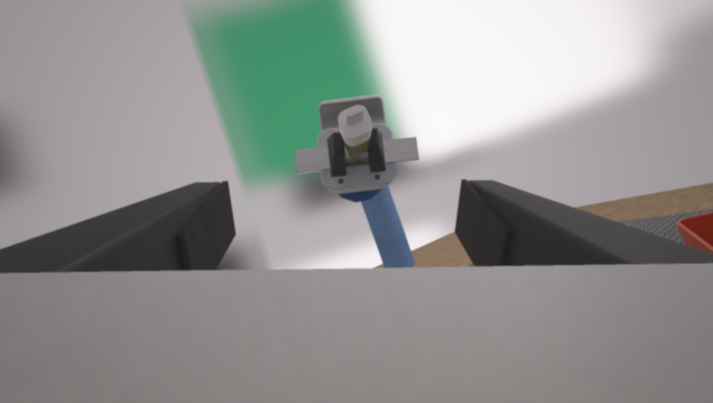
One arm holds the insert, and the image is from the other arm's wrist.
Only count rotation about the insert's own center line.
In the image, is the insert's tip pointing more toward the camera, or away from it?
Toward

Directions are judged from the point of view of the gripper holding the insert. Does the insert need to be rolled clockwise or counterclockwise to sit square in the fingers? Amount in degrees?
Counterclockwise, 17°

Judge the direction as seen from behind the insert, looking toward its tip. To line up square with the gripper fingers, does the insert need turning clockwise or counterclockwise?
Counterclockwise

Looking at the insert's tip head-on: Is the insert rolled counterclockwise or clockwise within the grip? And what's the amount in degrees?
Counterclockwise, 17°
